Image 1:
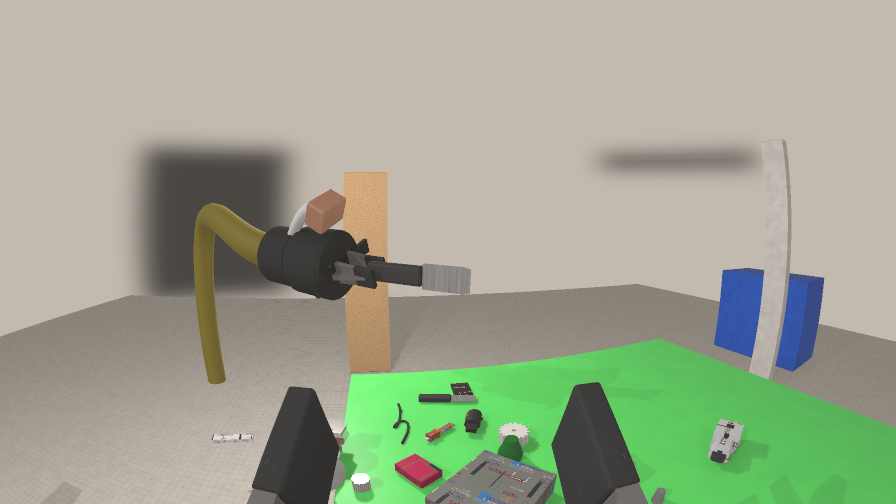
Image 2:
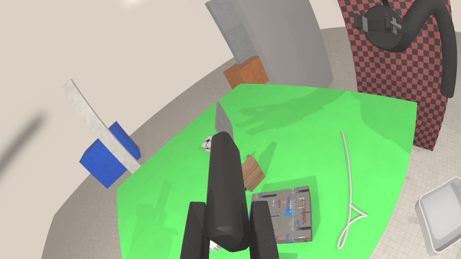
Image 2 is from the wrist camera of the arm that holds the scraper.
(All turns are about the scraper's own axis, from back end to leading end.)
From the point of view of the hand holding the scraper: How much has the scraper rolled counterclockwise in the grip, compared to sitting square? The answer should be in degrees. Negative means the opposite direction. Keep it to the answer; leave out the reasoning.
27
